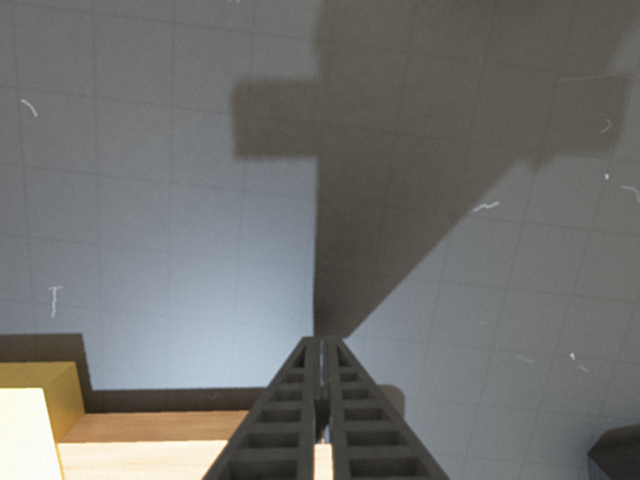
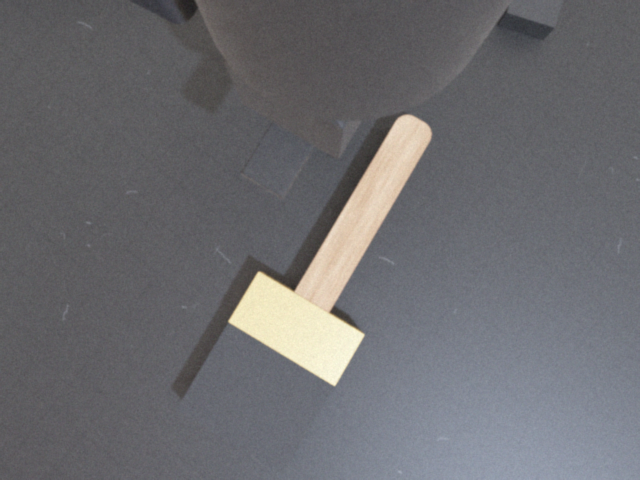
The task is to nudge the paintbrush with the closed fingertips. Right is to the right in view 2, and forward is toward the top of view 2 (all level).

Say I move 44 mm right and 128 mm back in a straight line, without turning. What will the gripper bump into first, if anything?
The paintbrush
